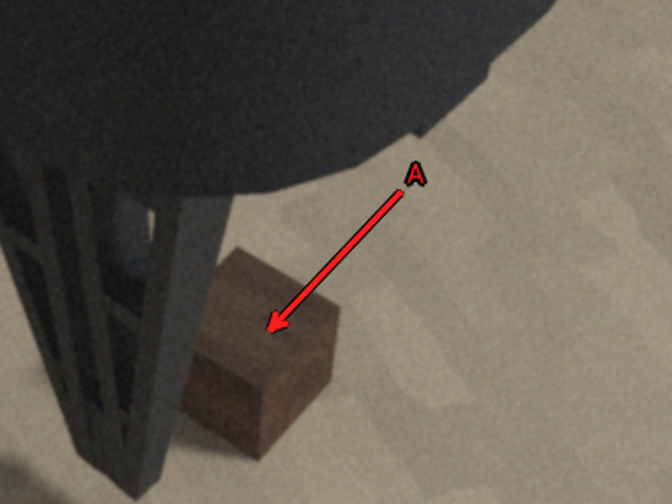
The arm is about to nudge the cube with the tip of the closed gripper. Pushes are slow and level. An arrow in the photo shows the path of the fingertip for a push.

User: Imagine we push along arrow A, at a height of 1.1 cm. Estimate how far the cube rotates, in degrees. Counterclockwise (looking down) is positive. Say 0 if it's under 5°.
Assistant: 0
